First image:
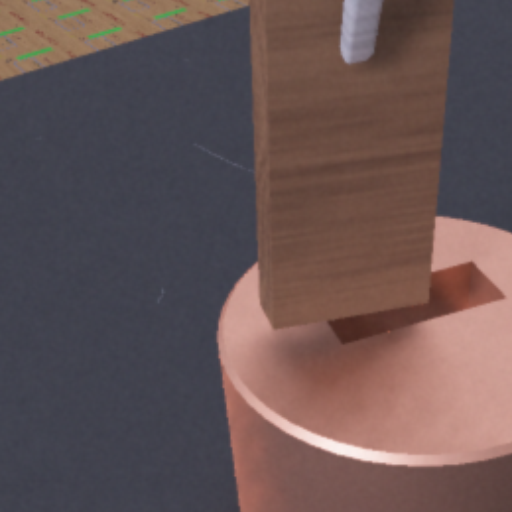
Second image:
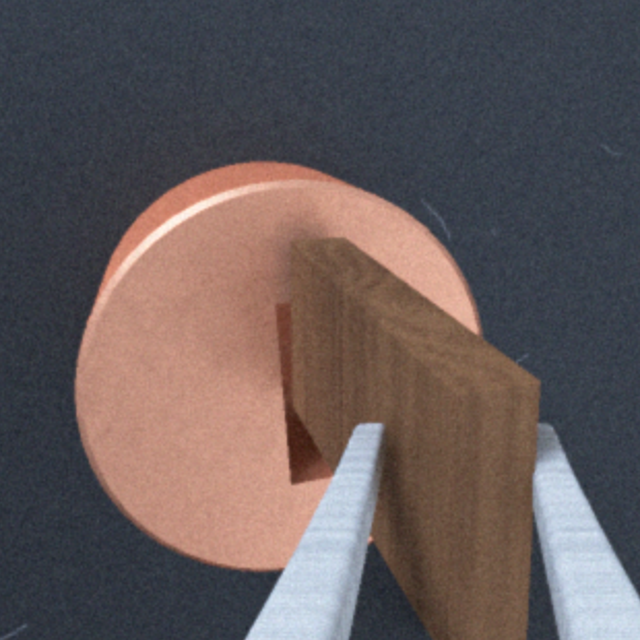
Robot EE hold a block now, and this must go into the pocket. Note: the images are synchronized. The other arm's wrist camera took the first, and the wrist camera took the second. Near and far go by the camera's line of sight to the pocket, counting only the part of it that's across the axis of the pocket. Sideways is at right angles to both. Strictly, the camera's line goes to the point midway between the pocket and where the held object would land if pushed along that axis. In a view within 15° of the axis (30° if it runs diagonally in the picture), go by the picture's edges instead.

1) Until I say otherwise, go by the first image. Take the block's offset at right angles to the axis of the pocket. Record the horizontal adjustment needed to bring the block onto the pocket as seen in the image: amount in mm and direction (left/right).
15 mm right
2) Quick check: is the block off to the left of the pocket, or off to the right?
It's off to the left.
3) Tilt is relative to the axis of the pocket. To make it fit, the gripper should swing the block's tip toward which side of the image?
Right
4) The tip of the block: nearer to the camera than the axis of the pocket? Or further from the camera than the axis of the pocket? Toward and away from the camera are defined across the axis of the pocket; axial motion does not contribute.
nearer
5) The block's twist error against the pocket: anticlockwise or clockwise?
The twist error is clockwise.
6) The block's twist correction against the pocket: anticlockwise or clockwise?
The twist correction is anticlockwise.
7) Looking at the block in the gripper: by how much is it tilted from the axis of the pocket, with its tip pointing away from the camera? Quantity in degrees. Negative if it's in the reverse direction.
-6.3
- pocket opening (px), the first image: (410, 300)
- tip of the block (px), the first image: (343, 303)
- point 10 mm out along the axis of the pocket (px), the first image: (411, 264)
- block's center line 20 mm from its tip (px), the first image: (345, 220)
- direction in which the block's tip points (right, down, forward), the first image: [0.03, 0.84, 0.53]
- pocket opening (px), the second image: (320, 390)
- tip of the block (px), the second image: (318, 321)
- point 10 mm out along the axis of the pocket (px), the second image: (329, 406)
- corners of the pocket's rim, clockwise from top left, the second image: (275, 304), (350, 294), (362, 471), (290, 485)
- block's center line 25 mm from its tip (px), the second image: (355, 365)
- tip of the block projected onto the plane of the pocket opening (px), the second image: (314, 316)
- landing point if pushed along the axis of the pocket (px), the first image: (343, 319)
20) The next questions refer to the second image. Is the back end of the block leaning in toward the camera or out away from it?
away
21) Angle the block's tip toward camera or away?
away
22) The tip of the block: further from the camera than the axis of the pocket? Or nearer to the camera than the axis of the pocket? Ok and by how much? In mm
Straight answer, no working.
nearer, 15 mm
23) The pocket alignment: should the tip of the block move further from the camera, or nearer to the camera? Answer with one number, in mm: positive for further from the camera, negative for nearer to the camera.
15
